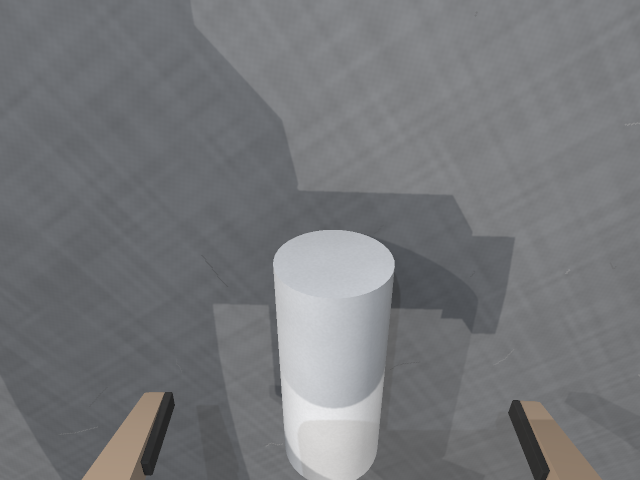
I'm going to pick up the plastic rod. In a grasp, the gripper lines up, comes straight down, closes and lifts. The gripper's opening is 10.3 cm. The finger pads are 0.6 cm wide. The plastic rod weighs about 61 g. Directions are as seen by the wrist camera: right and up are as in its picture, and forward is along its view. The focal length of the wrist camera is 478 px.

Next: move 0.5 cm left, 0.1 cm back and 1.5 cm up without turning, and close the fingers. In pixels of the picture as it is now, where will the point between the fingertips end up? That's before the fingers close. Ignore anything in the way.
(325, 352)

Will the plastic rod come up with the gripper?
Yes

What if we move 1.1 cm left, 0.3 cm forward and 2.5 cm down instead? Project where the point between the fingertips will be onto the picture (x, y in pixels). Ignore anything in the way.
(305, 479)

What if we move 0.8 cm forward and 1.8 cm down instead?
(341, 449)

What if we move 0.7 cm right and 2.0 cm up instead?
(364, 337)

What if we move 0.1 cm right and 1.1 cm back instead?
(346, 416)

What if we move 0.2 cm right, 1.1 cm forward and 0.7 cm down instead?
(345, 411)

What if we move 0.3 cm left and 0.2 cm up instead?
(331, 394)
